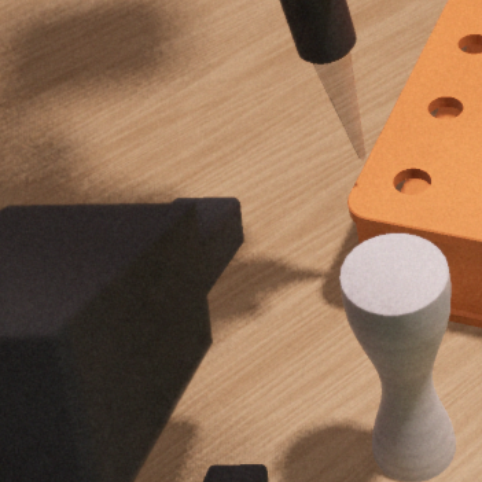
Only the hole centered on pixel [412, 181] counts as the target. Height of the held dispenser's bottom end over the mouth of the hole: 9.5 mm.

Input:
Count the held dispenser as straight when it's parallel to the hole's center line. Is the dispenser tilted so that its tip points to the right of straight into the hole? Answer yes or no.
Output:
yes
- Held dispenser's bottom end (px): [362, 157]
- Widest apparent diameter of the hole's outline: 38 px
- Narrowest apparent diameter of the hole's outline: 26 px
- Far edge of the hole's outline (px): [410, 168]
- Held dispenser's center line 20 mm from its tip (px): [342, 94]
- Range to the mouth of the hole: 23.8 cm
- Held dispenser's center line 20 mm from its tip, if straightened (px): [353, 93]
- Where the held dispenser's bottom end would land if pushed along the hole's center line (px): [366, 184]
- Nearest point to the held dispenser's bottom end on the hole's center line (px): [410, 154]
